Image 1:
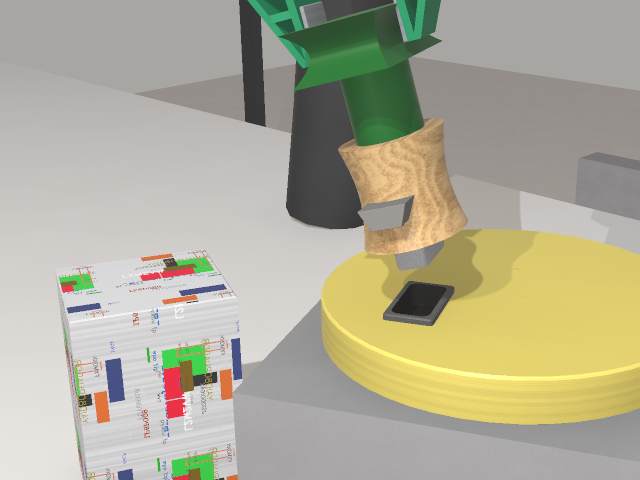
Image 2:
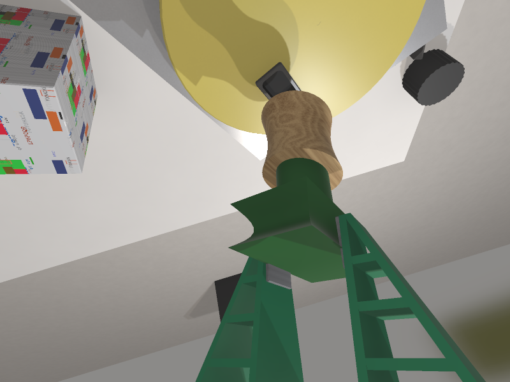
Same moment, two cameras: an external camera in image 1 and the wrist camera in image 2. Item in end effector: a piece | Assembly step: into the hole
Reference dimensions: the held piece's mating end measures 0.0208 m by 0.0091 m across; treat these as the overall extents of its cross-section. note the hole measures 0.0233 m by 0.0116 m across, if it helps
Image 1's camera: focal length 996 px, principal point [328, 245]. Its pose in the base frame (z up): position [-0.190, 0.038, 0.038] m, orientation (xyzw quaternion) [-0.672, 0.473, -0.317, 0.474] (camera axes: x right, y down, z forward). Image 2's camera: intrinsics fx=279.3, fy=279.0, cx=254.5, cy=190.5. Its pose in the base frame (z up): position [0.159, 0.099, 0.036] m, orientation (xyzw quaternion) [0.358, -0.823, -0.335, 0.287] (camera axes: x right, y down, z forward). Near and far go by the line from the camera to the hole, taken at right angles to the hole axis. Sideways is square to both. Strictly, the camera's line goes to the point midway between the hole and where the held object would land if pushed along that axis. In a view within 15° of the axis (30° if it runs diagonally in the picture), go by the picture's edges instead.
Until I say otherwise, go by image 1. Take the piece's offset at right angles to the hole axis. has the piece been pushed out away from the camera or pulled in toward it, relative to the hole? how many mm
pulled in toward the camera, 2.0 mm
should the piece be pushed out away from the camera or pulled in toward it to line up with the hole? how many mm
pushed out away from the camera, 2.0 mm
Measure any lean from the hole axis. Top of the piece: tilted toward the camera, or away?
Away
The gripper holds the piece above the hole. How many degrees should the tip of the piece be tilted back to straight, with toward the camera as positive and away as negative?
-5.8°
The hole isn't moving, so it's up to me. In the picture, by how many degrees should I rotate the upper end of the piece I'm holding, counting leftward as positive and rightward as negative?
-14.4°
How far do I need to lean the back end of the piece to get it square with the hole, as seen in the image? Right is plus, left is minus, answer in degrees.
14.4°
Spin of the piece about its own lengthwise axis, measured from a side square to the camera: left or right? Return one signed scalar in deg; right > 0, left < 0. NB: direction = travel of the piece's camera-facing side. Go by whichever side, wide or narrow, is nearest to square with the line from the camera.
-19.4
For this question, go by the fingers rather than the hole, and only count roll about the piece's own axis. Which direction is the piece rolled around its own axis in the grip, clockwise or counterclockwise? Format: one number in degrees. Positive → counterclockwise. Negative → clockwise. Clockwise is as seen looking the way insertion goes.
0.0
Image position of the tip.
[422, 257]
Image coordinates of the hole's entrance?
[419, 299]
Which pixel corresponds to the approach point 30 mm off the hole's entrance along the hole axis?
[420, 202]
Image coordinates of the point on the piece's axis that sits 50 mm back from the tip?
[379, 89]
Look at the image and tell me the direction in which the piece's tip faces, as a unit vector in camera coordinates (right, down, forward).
[0.26, 0.94, 0.22]
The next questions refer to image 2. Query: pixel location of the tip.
[295, 110]
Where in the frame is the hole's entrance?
[282, 92]
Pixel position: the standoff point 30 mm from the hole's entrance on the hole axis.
[303, 131]
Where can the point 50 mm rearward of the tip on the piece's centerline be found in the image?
[305, 205]
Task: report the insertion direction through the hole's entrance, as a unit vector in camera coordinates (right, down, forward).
[-0.23, -0.76, 0.61]
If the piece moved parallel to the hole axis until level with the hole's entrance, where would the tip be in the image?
[286, 93]
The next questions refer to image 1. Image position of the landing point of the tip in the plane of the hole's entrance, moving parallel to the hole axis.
[421, 302]
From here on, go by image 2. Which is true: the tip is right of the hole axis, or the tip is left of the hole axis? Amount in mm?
Right, 1.4 mm
